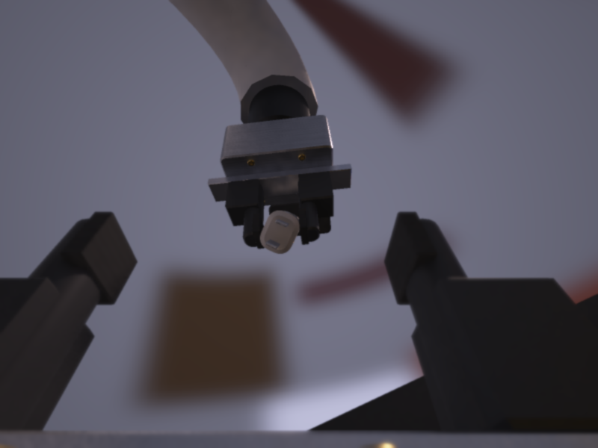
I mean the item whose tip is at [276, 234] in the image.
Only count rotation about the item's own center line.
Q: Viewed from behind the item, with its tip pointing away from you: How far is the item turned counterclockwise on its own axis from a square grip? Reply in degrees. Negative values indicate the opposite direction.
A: +29.7
